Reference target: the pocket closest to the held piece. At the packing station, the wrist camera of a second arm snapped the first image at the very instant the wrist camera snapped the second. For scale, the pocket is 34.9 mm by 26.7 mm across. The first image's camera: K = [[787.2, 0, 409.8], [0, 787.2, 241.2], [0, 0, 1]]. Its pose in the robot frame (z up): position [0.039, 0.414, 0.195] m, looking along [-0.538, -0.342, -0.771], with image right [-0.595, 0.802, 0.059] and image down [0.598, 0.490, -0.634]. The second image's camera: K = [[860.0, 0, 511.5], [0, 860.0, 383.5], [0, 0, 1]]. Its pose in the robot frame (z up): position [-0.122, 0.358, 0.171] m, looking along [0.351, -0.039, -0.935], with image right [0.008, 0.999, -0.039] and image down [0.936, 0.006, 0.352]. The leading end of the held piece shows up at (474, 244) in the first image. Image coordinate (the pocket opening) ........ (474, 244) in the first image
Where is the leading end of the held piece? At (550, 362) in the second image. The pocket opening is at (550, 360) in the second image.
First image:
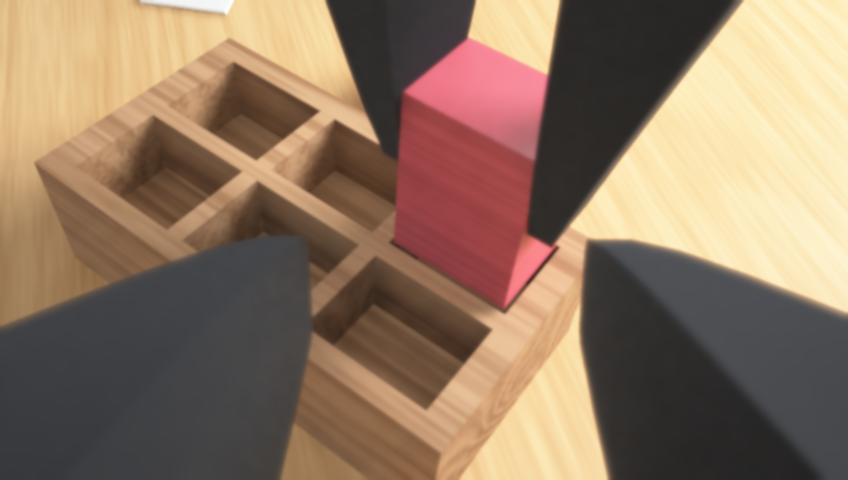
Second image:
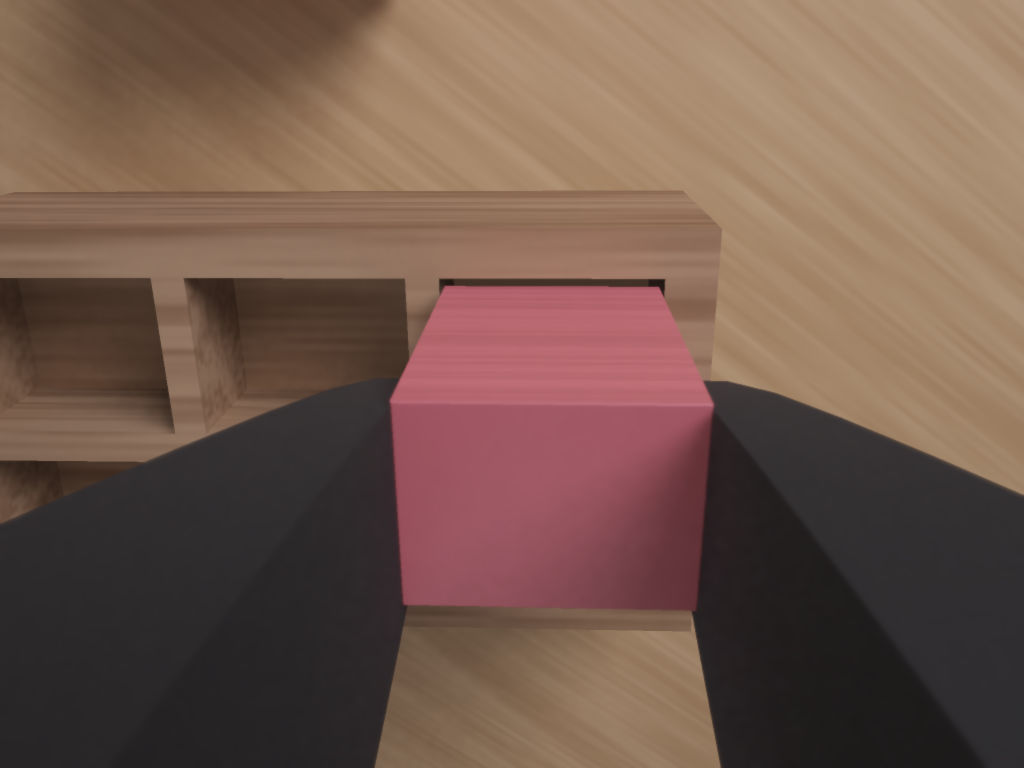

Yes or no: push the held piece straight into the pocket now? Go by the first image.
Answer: Yes. It's lined up and straight, so guide it straight in.
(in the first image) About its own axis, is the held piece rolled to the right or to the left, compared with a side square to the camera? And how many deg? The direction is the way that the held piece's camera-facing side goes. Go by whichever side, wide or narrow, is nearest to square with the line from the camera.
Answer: 26 degrees left
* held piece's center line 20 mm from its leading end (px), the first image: (484, 190)
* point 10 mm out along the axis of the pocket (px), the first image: (480, 219)
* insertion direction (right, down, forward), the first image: [-0.06, 0.63, 0.77]
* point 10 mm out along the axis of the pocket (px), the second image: (551, 382)
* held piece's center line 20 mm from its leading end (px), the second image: (550, 409)
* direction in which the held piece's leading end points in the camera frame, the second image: [0.04, -0.35, 0.94]
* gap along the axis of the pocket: 0.3 mm
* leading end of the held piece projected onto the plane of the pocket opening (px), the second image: (550, 361)
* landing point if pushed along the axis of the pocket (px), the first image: (474, 245)
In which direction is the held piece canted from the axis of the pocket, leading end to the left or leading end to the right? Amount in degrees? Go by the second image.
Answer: 0 degrees
